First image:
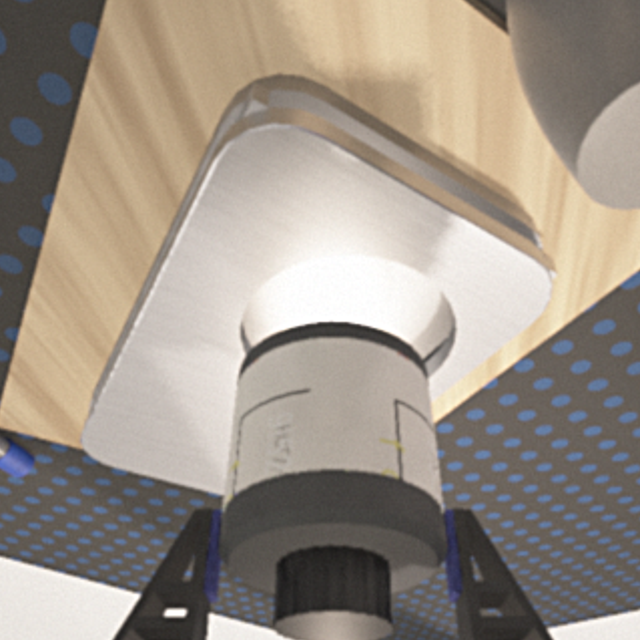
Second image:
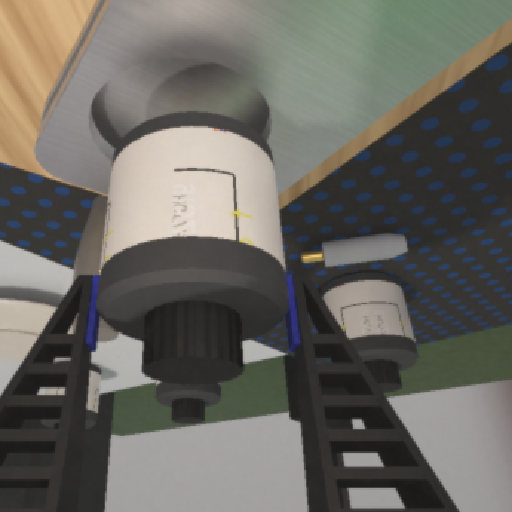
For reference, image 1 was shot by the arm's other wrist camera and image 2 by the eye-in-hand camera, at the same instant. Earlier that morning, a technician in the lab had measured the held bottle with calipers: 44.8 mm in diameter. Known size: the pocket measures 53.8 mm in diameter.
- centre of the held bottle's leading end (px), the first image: (333, 379)
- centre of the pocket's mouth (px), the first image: (348, 340)
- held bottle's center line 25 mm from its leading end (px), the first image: (333, 471)
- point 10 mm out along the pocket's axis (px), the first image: (348, 372)
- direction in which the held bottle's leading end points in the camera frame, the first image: [0.00, -0.83, 0.56]
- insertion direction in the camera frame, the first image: [0.00, -0.83, 0.56]
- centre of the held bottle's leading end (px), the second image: (192, 162)
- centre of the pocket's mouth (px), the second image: (180, 130)
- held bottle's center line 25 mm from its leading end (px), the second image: (192, 239)
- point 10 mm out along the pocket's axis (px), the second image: (179, 156)
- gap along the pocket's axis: 12 mm
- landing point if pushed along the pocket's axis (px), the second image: (192, 130)
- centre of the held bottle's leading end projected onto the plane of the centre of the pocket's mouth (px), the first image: (333, 340)
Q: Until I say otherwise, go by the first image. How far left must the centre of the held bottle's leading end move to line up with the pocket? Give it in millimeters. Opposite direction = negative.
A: -4
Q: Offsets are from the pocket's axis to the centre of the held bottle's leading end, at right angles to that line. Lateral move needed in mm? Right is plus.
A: 4 mm
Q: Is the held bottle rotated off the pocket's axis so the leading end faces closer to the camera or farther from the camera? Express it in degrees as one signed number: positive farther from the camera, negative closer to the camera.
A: 0
